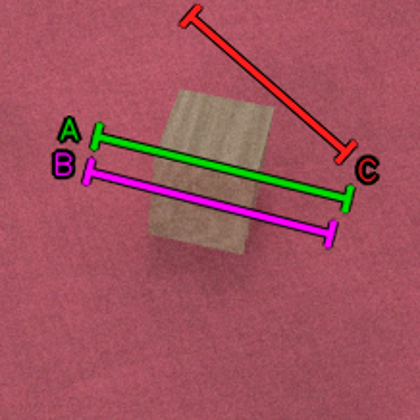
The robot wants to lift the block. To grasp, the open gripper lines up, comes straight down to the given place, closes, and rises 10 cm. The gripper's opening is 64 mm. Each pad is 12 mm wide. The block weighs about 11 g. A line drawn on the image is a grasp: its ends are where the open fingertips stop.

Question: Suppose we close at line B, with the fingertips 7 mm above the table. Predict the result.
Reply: It's held firmly, and lifts cleanly.
